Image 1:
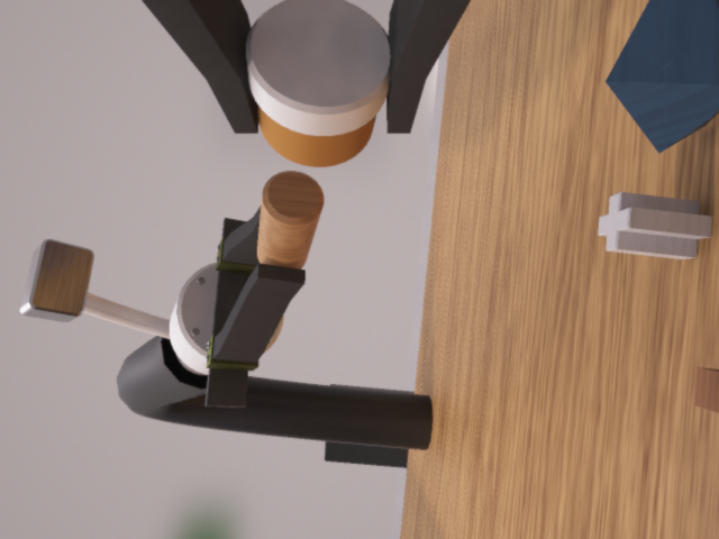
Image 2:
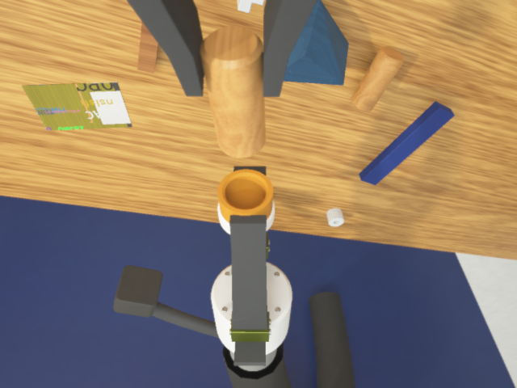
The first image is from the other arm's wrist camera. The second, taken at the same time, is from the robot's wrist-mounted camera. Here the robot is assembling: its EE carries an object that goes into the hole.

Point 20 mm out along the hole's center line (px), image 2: x=244, y=169

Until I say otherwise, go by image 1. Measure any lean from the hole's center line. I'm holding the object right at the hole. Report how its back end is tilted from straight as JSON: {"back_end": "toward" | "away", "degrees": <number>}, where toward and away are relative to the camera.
{"back_end": "toward", "degrees": 2}

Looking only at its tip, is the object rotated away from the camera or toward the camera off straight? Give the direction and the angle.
Away from the camera, 2°
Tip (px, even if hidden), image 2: x=242, y=141
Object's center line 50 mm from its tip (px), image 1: x=283, y=247
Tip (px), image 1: x=294, y=194
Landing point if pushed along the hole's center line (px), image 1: x=294, y=115

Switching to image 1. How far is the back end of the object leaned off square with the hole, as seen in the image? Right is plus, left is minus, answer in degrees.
-5°

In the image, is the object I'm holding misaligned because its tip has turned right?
Yes
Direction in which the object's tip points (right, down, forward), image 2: [0.03, 0.52, 0.85]
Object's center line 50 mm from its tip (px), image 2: x=232, y=59

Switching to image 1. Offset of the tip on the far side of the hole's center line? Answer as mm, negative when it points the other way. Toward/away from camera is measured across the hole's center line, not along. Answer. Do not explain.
0.0
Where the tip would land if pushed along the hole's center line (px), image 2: x=245, y=199
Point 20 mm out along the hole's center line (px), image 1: x=314, y=153
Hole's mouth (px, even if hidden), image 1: x=316, y=117
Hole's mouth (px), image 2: x=245, y=190
